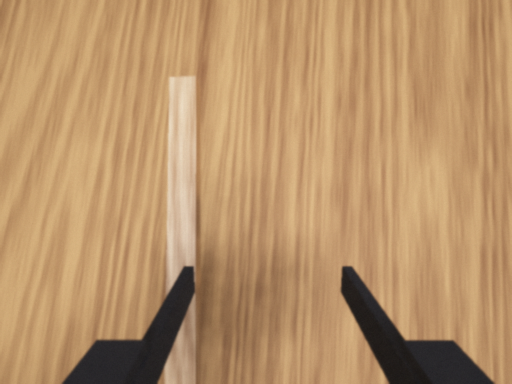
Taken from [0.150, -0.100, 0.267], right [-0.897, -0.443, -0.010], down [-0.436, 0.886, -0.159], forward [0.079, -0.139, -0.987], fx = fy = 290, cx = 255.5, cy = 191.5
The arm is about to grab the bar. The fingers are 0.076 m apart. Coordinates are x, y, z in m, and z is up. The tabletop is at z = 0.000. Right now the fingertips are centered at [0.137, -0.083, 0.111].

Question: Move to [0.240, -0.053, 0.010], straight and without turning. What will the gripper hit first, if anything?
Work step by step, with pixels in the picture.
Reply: Path of the gripper's tip: [267, 279] to [143, 240]
Height above the table: 0.111 m to 0.010 m
After 0.133 m, a finger hits the bar at [195, 252].
Answer: The bar
